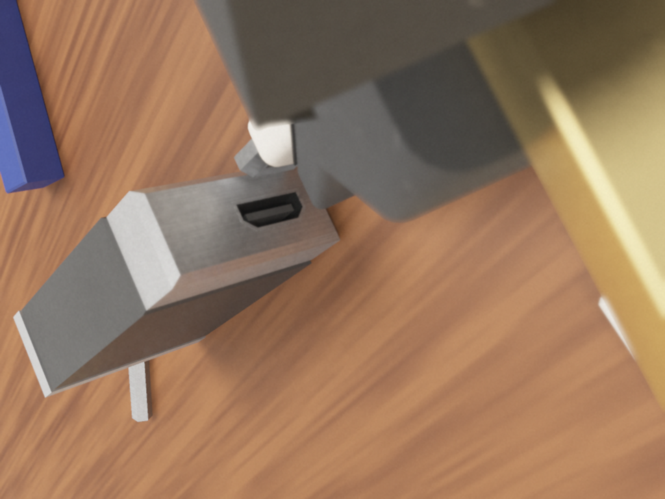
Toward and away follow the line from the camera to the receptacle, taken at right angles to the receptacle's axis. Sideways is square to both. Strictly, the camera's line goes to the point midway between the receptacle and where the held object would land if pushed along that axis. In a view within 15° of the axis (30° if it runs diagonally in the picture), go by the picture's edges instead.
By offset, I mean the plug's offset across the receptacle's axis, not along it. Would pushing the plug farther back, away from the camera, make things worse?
Yes

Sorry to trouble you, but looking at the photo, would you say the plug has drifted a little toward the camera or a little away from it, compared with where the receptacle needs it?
away

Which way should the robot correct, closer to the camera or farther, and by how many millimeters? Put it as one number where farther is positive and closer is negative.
-5.8 mm

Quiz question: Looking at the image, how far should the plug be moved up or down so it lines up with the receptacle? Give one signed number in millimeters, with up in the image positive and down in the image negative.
-7.1 mm

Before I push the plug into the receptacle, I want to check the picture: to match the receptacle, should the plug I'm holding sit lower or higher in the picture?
lower

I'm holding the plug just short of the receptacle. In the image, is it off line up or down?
up
